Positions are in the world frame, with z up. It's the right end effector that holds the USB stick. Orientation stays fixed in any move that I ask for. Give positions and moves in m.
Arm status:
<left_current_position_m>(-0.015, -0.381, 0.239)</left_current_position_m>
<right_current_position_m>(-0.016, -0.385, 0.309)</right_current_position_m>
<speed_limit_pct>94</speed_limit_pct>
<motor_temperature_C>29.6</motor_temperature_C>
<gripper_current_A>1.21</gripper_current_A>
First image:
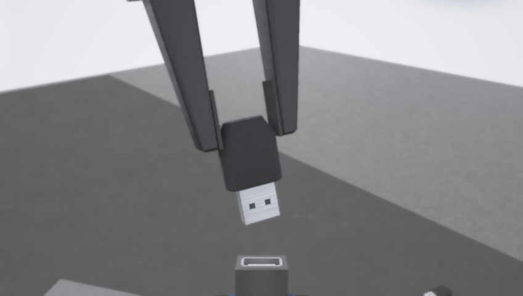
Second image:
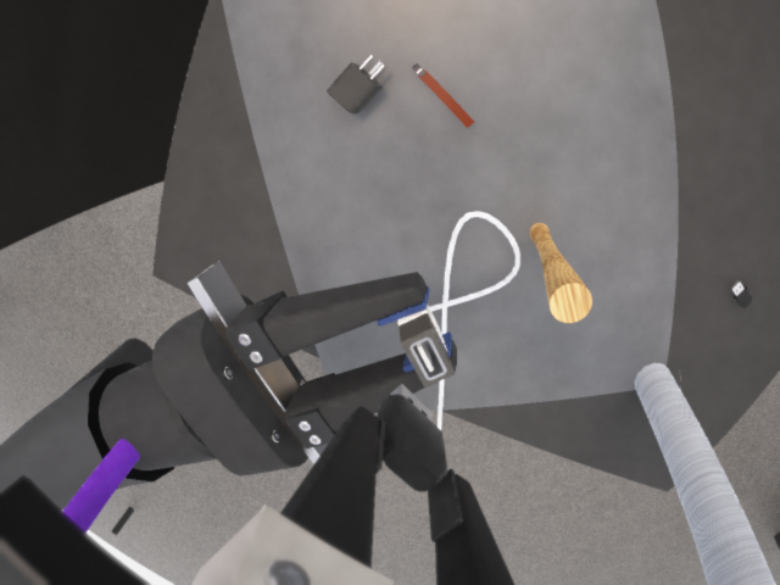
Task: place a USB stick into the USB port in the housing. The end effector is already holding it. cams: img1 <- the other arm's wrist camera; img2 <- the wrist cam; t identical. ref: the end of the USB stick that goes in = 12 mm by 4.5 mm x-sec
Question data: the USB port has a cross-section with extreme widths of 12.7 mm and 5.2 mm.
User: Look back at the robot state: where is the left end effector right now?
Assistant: (-0.015, -0.381, 0.239)

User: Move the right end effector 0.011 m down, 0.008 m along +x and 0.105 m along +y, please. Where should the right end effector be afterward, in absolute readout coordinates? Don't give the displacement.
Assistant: (-0.008, -0.280, 0.298)
